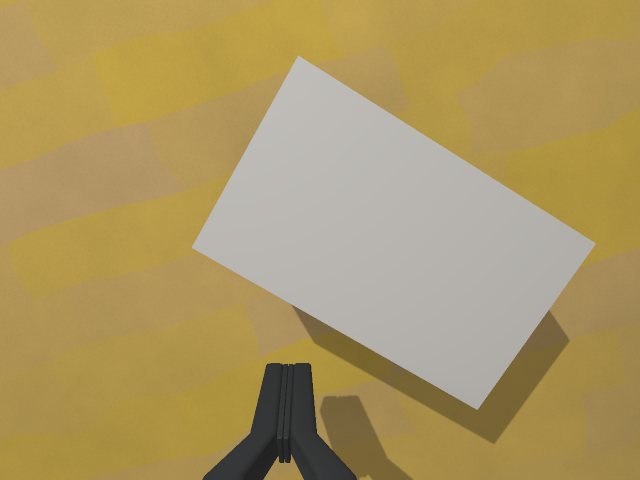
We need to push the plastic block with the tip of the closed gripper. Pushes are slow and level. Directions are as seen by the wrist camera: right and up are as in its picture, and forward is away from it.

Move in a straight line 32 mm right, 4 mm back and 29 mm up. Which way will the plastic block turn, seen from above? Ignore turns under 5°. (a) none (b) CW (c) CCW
c

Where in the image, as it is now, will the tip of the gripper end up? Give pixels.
(385, 292)
